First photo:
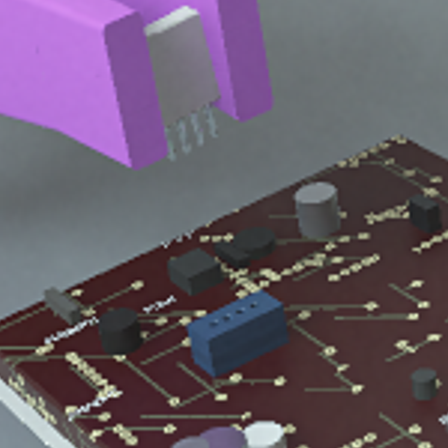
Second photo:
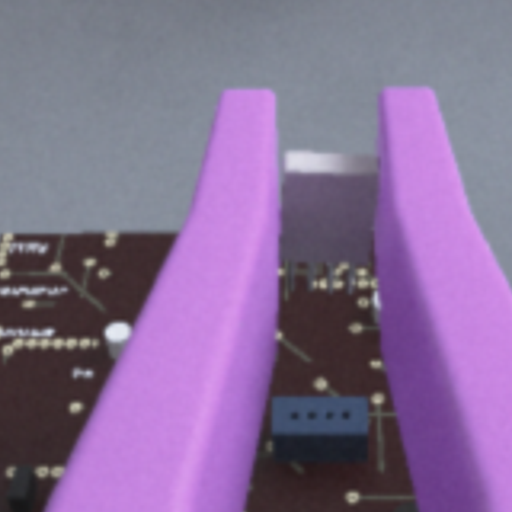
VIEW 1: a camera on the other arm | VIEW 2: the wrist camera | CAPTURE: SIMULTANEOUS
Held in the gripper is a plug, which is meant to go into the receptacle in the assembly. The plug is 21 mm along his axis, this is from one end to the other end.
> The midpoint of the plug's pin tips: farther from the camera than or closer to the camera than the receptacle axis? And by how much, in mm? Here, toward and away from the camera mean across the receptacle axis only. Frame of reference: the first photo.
Farther, 2.4 mm

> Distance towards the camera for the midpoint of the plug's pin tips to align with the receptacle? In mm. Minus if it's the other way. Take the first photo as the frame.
2.4

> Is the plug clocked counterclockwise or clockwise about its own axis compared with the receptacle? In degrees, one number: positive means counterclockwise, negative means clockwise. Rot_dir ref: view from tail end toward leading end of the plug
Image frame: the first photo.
0

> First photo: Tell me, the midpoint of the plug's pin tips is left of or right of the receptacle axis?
Left

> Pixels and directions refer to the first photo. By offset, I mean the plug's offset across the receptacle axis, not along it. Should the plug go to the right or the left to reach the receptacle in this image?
The right

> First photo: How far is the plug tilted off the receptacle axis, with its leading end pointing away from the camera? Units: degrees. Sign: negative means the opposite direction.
2
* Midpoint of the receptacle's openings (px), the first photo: [234, 314]
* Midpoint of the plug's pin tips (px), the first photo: [194, 147]
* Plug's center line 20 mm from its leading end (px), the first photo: [162, 31]
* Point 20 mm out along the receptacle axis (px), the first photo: [214, 206]
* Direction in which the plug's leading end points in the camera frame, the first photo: [0.31, 0.75, 0.59]
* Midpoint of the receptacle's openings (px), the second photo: [320, 414]
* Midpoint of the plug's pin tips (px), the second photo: [319, 289]
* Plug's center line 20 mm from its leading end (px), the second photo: [331, 170]
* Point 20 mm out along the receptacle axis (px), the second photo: [318, 323]
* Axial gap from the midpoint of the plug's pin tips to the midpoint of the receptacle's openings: 29.3 mm
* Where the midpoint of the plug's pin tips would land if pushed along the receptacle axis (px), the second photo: [321, 429]
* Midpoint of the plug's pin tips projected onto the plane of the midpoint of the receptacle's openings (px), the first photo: [225, 308]
